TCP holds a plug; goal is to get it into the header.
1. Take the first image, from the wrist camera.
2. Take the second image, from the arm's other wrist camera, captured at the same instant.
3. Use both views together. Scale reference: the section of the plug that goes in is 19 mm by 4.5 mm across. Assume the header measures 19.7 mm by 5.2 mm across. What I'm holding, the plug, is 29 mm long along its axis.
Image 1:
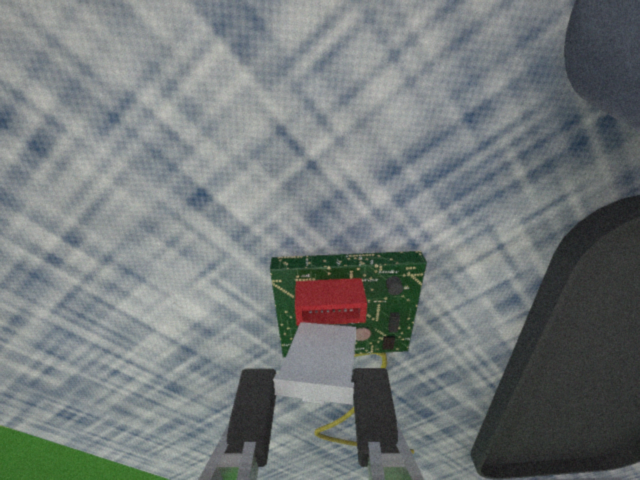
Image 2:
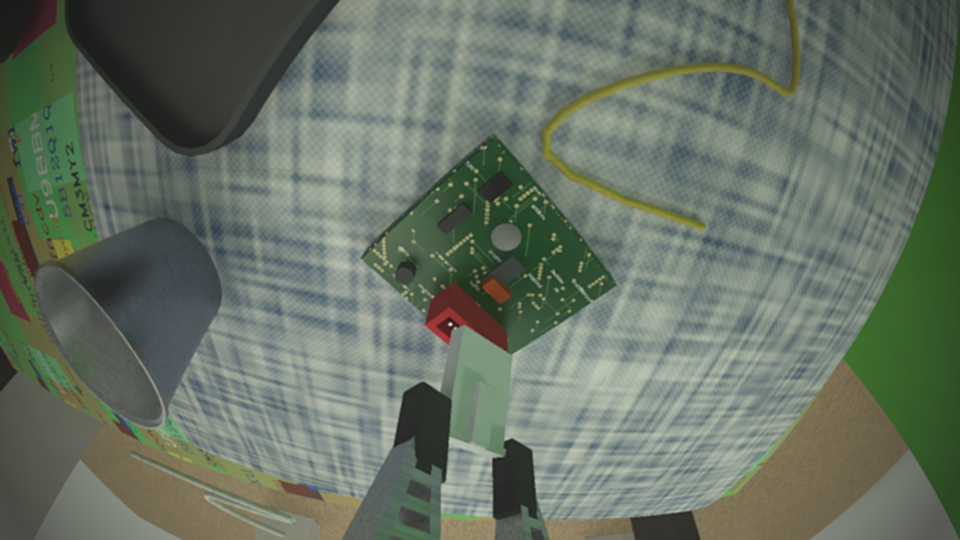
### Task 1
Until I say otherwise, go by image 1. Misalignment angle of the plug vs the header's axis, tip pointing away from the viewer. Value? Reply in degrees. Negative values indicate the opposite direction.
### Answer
19
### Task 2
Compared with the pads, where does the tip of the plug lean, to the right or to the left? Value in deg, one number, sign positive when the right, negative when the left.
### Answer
8
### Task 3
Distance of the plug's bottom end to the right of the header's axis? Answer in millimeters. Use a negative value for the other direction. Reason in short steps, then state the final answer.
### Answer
Tip at [328, 330], header at [331, 314]
Gap along the axis ≈ 2.5 mm
Pushed straight in, it lands at [327, 324]
Its miss has a component of 4.4 px to the left
Scale that way ≈ 2.91 px/mm
Offset = 4.4 / 2.91 = 1.5 mm
Final answer: -1.5
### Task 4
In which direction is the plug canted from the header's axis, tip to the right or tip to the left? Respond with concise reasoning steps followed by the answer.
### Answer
Tip at [328, 330]
20 mm back along its center line: [318, 369]
If it were straight, that would be at [332, 385]
The difference has a component of 12.2 px to the left
At about 3.51 px/mm, that's 12.2 / 3.51 = 3.5 mm
Its back end leans asin(3.5 / 20) = 10° that way, so its tip points to the right
Final answer: Right
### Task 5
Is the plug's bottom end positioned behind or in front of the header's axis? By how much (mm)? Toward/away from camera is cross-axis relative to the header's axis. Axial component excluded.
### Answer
Behind, 4.8 mm
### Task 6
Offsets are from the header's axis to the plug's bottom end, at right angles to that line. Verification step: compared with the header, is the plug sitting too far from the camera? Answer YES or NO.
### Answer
YES
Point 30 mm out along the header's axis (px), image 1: [339, 401]
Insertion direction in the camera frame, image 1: [-0.04, -0.56, 0.83]
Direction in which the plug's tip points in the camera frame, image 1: [0.16, -0.28, 0.95]
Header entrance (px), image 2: [467, 343]
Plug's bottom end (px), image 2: [483, 342]
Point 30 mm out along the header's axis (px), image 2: [460, 431]
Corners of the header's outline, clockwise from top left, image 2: [435, 326], [449, 316], [498, 358], [484, 366]
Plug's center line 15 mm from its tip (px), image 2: [476, 394]
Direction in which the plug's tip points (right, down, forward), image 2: [0.13, -0.76, 0.64]
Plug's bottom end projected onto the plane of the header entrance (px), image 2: [483, 336]
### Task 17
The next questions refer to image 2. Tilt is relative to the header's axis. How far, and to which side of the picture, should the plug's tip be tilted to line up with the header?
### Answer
5° to the left
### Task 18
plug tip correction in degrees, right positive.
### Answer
-5
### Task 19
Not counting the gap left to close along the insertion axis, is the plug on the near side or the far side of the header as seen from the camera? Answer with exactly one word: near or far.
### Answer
near
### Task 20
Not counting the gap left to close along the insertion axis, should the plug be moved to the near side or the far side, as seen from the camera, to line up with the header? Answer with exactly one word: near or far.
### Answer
far
